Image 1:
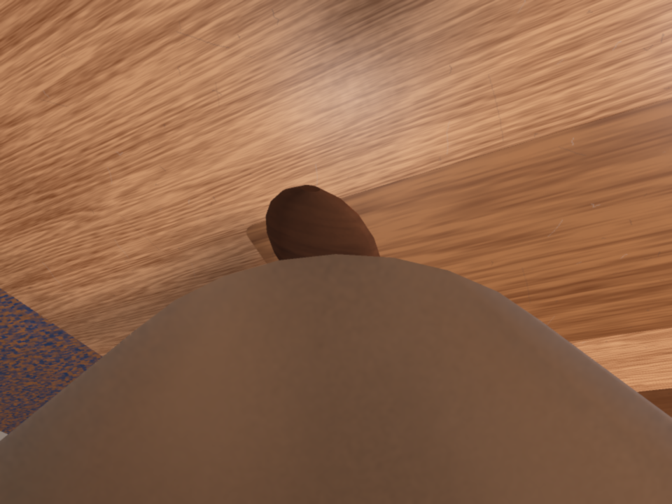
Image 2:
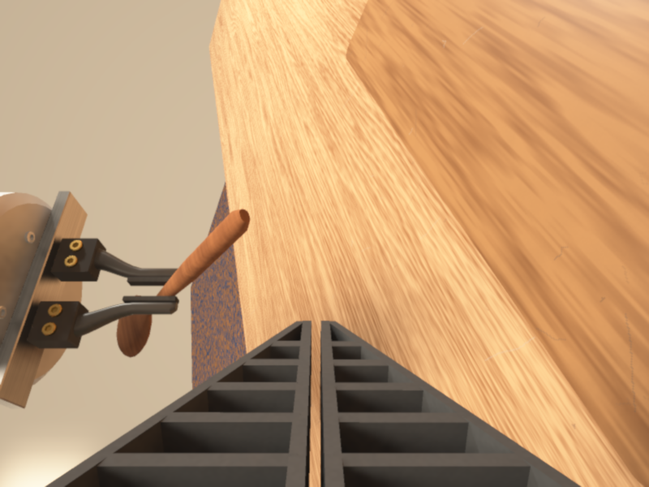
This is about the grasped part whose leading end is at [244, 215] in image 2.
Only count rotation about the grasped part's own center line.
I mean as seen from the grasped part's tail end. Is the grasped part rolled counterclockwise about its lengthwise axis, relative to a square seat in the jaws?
No
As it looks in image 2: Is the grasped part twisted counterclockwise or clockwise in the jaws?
Counterclockwise
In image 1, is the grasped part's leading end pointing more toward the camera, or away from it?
Away
